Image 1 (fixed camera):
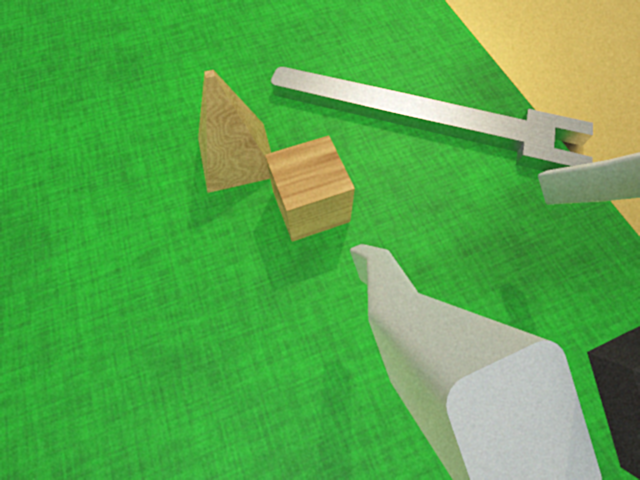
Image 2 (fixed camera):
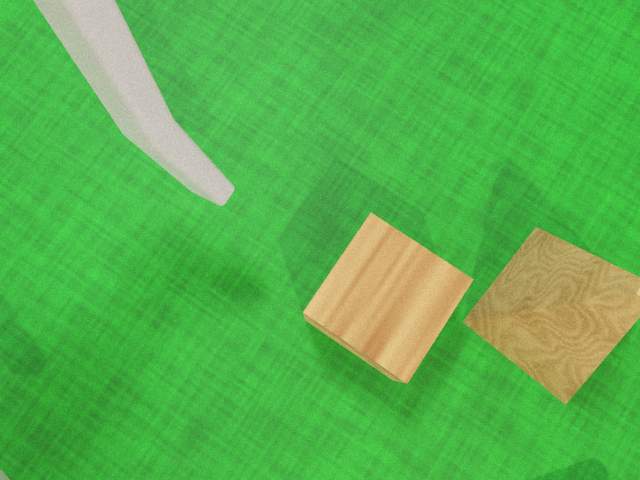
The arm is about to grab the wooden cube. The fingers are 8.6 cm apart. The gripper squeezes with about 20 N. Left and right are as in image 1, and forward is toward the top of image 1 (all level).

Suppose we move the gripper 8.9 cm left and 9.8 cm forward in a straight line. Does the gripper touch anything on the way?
Yes.
